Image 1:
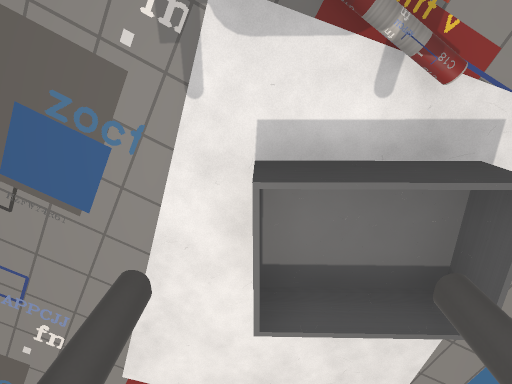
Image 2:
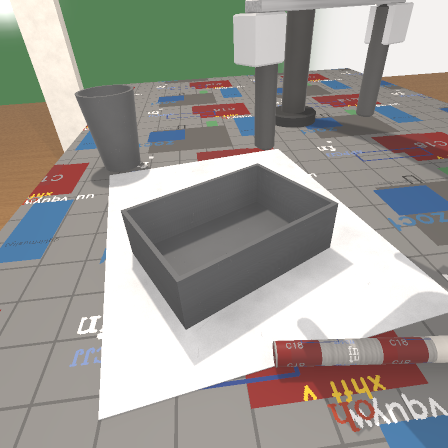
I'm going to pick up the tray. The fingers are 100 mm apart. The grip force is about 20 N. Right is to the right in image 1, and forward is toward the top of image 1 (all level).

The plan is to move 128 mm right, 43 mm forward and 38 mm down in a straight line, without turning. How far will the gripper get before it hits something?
All the way
